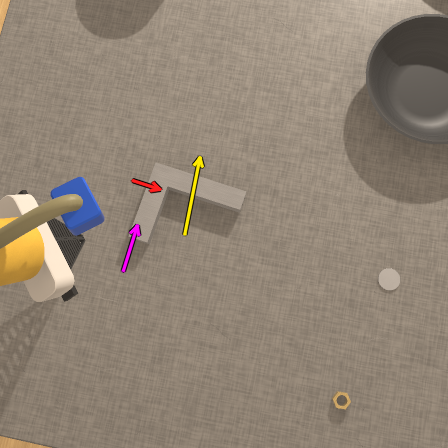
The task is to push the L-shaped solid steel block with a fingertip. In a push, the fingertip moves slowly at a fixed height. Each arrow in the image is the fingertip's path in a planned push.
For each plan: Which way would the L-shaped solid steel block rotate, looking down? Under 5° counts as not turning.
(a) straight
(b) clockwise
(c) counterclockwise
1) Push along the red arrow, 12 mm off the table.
a
